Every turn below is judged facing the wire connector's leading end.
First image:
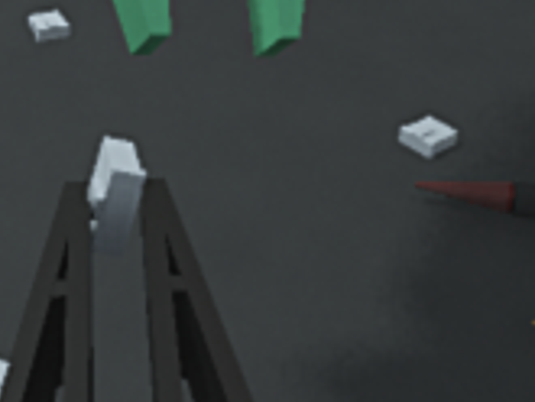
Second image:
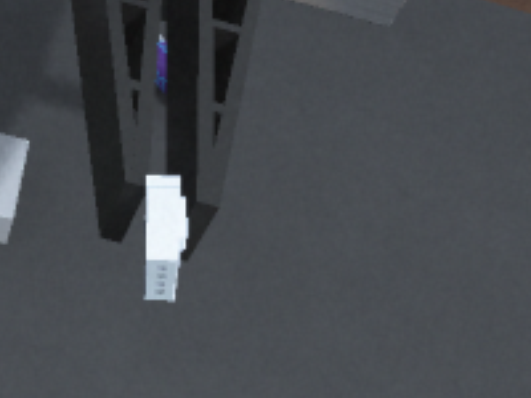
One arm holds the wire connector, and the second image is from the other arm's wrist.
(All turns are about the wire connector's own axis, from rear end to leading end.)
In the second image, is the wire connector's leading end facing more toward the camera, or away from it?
Toward
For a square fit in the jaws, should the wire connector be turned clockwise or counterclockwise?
Clockwise
